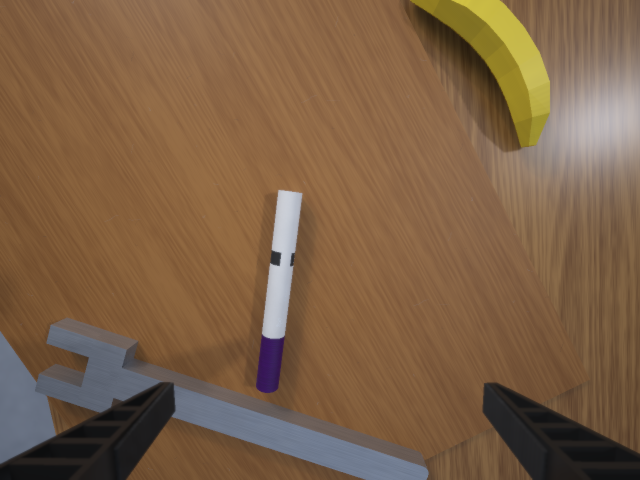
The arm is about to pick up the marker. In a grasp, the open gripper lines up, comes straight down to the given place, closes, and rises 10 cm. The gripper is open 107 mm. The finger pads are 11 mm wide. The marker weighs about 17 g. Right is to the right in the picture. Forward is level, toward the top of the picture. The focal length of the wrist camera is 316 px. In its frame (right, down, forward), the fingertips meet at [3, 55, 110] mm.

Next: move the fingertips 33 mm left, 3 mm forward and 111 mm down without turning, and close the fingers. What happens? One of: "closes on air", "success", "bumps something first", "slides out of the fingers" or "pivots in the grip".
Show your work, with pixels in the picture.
Open fingertips: [203, 294] and [356, 293]
Their height above the table: 7 mm
Way in: clear.
The fingers overlap it by 9 mm from their tips.
Width at the pads: 17 mm
Once gripped, the pads press on it head-on.
Weight: about 17 g
Center of mass: [278, 293], 1 mm horizontally from the middle of where it's gripped
The pads can hold that.
Answer: success

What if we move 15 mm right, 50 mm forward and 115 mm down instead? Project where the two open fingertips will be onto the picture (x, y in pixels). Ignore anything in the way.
[271, 227] and [427, 226]

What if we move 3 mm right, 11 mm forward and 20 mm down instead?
[203, 341] and [466, 340]
